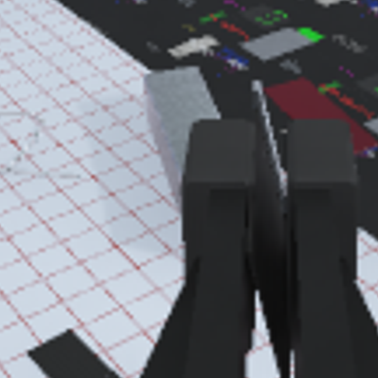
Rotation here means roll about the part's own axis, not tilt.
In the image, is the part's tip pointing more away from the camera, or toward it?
away

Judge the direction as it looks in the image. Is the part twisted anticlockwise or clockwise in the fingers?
anticlockwise

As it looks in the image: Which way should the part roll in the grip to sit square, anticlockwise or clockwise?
clockwise

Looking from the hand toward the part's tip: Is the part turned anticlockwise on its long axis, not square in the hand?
yes
